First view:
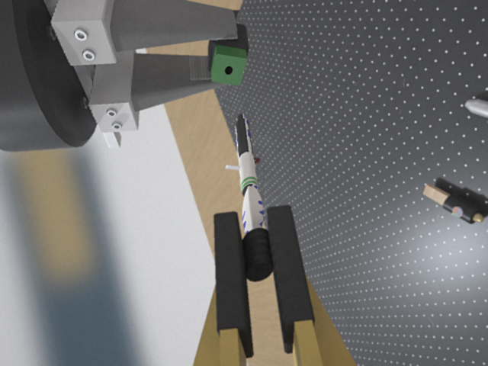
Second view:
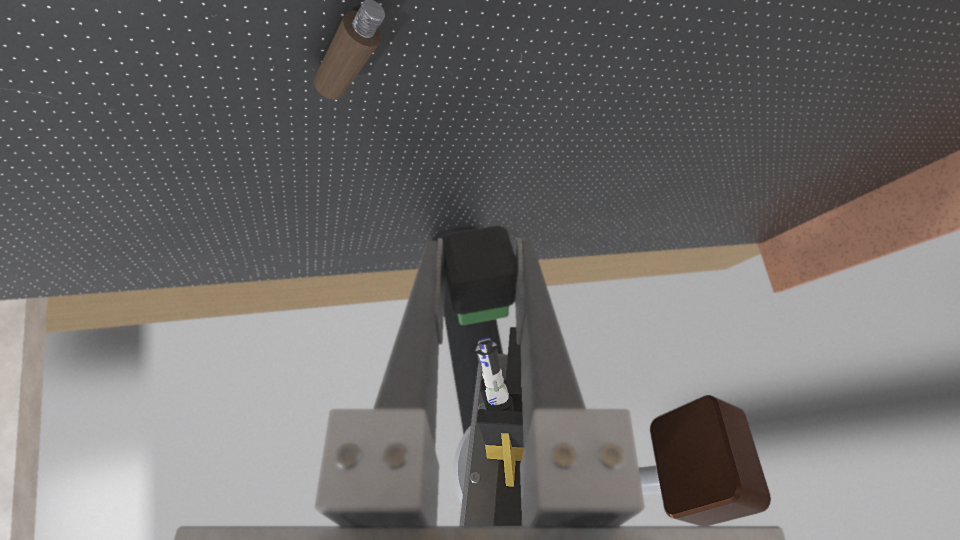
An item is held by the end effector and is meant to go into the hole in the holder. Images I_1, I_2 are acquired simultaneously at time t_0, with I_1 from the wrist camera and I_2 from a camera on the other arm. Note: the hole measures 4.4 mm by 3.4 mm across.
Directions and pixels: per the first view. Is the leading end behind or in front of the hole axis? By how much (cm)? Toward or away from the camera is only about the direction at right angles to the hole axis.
In front, 0.09 cm

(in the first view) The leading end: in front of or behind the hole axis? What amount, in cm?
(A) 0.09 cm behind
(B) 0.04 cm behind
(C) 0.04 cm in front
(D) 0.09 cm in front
D

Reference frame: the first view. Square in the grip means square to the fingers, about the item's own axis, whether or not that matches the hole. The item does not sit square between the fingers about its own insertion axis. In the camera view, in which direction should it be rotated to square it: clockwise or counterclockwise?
Counterclockwise

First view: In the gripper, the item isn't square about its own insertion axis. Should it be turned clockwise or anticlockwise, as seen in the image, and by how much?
anticlockwise, 19°

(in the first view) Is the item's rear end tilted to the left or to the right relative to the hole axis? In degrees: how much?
Right, 1 deg

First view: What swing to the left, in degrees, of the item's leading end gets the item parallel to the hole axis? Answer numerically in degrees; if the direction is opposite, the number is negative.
-1

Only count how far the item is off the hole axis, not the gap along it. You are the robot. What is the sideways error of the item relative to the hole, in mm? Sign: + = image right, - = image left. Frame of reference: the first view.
+3.4 mm

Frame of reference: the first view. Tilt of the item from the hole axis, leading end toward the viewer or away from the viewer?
Away

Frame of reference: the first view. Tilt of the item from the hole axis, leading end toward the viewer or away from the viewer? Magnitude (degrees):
Away, 6 deg
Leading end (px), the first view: x=241, y=117
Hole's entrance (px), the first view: x=228, y=70
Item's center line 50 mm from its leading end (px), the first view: x=254, y=232
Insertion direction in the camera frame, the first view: [-0.07, -0.82, 0.57]
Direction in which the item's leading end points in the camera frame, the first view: [-0.08, -0.75, 0.66]
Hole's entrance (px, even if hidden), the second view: x=480, y=302
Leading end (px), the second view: x=484, y=341
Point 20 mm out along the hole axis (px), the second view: x=481, y=337
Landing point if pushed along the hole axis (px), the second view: x=484, y=292
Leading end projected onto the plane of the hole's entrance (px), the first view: x=236, y=68
